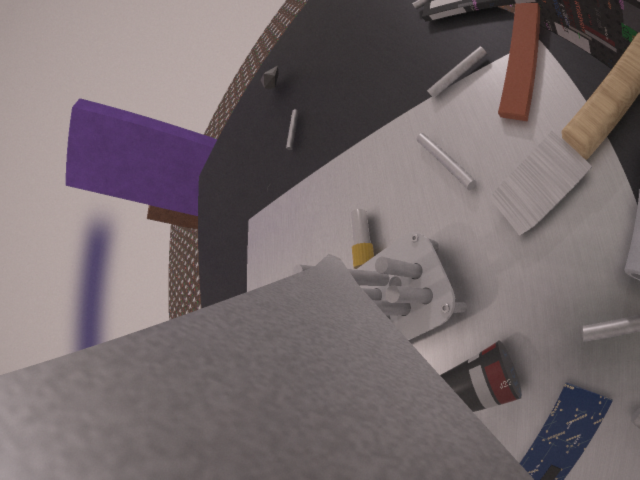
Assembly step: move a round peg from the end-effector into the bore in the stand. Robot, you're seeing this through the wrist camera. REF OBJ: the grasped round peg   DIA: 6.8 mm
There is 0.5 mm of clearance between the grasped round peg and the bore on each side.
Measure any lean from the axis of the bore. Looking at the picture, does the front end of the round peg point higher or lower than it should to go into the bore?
higher
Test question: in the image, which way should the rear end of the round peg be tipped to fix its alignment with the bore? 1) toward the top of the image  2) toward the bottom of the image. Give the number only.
1
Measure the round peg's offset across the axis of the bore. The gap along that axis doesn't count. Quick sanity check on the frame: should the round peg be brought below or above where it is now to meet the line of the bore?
Below
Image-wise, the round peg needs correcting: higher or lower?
Lower
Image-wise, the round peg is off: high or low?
High
